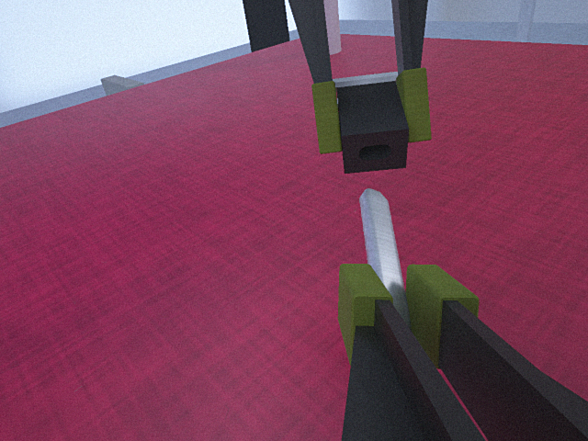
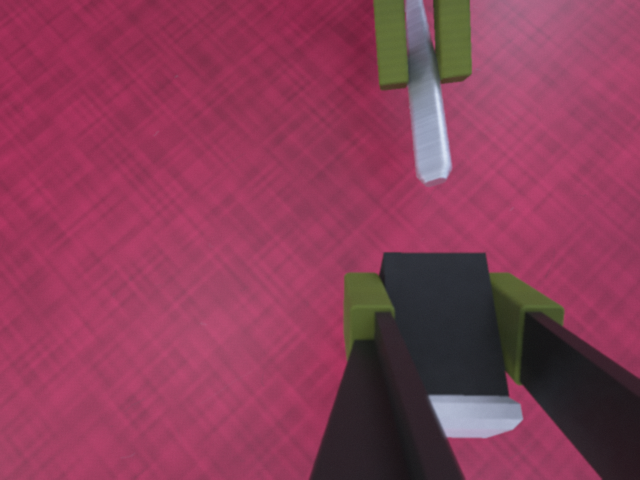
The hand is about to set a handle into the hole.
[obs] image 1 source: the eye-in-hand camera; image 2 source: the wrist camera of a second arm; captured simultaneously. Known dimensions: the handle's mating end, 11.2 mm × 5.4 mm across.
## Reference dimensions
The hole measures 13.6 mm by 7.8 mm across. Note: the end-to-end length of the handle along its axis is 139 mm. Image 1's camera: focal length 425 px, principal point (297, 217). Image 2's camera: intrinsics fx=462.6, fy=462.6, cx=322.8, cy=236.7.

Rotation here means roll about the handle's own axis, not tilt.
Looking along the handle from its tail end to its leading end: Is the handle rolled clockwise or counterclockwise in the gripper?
Clockwise
